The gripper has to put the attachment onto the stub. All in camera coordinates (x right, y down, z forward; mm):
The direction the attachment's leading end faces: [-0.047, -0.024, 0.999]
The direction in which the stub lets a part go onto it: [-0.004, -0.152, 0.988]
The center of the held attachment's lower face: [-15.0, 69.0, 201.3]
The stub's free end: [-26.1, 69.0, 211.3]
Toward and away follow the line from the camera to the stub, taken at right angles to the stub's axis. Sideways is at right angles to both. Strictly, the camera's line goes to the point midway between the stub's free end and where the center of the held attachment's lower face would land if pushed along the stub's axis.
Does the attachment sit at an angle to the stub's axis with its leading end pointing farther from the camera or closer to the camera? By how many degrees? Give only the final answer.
8° farther

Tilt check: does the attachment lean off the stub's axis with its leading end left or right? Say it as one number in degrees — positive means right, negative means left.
-1

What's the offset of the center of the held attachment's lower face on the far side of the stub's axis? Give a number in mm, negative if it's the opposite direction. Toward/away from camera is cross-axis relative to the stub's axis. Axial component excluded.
-3.6

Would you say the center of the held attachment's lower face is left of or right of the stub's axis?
Right
